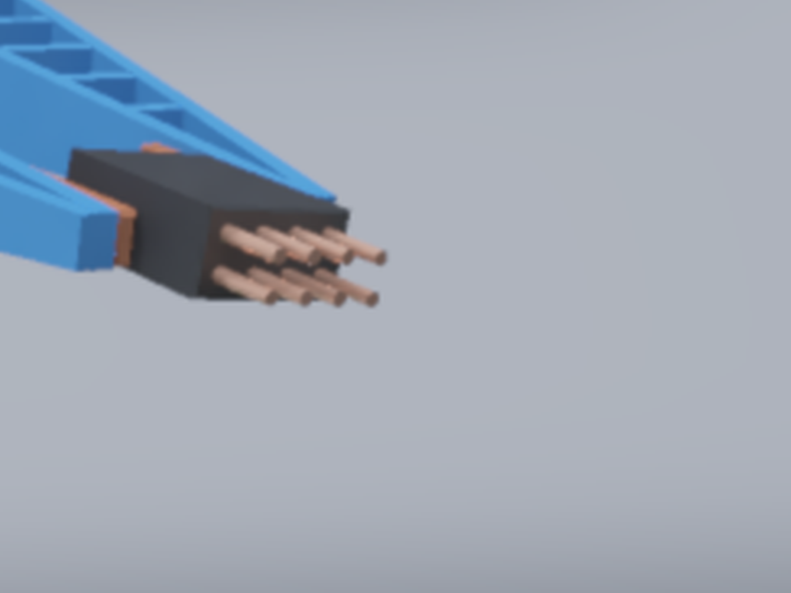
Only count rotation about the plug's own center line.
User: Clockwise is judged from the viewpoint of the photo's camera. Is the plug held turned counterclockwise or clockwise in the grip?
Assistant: clockwise
